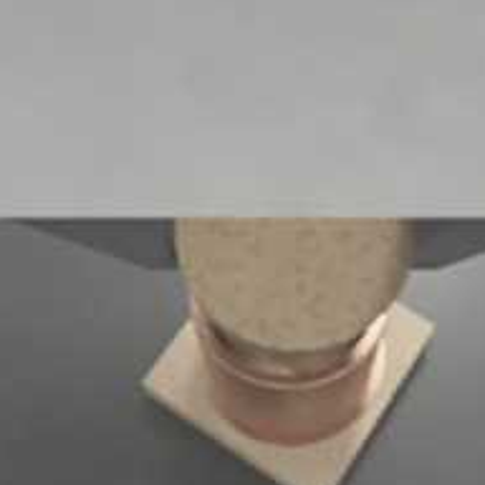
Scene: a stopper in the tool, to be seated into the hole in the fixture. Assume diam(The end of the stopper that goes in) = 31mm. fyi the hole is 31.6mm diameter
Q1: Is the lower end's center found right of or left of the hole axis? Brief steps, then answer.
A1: Lower end at [280, 279], hole at [289, 288]
Gap along the axis ≈ 3.8 mm
Pushed straight in, it lands at [280, 287]
Its miss has a component of 9.3 px left
Scale that way ≈ 5.66 px/mm
Offset = 9.3 / 5.66 = 1.6 mm
=> Left
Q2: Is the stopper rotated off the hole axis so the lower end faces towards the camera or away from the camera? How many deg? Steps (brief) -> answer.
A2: If it were straight, the stopper would be seen about 23° from end-on
It's seen about 12° from end-on
Its back end leans 23 - 12 = 11° towards the camera, so its lower end points away from the camera
=> 11° away
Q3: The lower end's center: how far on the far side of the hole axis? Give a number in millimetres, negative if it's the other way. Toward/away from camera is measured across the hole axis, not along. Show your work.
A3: Lower end at [280, 279], hole at [289, 288]
Gap along the axis ≈ 3.8 mm
Pushed straight in, it lands at [280, 287]
Its miss has a component of 1.4 px away from the camera
Scale that way ≈ 5.25 px/mm
Offset = 1.4 / 5.25 = 0.3 mm
=> 0.3
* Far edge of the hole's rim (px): [287, 209]
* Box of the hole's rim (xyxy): [200, 209, 378, 374]
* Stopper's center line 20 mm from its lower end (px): [288, 253]
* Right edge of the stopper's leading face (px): [347, 278]
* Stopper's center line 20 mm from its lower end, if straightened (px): [278, 229]
